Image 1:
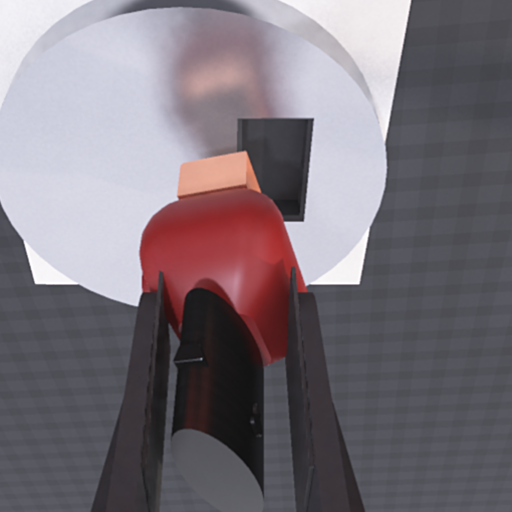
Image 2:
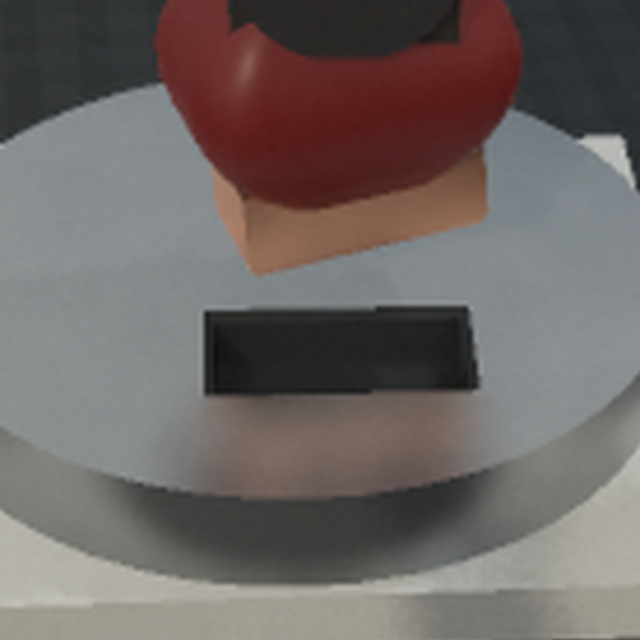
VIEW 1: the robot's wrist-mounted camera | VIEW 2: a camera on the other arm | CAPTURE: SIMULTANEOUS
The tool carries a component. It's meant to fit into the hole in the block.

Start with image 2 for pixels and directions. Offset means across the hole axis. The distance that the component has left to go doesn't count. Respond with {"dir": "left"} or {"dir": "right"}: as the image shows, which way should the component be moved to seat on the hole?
{"dir": "left"}
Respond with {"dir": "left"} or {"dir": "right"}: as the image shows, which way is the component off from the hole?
{"dir": "right"}
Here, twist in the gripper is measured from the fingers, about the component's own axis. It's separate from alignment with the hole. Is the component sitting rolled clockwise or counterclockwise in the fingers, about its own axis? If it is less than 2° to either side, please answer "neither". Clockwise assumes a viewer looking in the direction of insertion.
Counterclockwise
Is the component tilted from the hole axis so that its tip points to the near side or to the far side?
Near side
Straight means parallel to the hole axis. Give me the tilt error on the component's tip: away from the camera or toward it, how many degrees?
Toward the camera, 1.9°
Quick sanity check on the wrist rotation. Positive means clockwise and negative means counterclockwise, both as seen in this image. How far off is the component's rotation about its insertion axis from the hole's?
-15.9°
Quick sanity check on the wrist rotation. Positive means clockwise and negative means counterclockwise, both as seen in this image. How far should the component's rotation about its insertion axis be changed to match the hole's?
15.9°
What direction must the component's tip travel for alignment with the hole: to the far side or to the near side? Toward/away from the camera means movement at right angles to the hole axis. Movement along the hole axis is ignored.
Near side
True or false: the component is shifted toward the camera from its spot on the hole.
False
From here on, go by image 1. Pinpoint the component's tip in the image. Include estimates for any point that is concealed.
(232, 200)
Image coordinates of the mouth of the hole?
(272, 173)
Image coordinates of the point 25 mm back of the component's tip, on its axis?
(227, 303)
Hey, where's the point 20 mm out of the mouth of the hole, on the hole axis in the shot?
(277, 239)
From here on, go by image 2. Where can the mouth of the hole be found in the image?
(340, 349)
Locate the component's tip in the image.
(352, 221)
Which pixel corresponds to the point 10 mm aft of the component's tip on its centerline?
(345, 138)
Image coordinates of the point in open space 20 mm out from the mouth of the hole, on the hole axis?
(343, 187)
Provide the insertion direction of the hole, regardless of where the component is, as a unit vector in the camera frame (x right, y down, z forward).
[-0.06, 0.87, 0.49]
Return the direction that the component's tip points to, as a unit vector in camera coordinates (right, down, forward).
[0.03, 0.88, 0.47]
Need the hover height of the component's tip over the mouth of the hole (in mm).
10.3
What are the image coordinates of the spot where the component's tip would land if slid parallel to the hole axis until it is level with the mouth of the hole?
(350, 302)
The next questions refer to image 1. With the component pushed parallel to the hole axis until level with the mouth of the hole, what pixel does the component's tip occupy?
(231, 167)
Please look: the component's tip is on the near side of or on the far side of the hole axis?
Near side
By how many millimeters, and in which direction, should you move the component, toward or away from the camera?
1.9 mm away from the camera
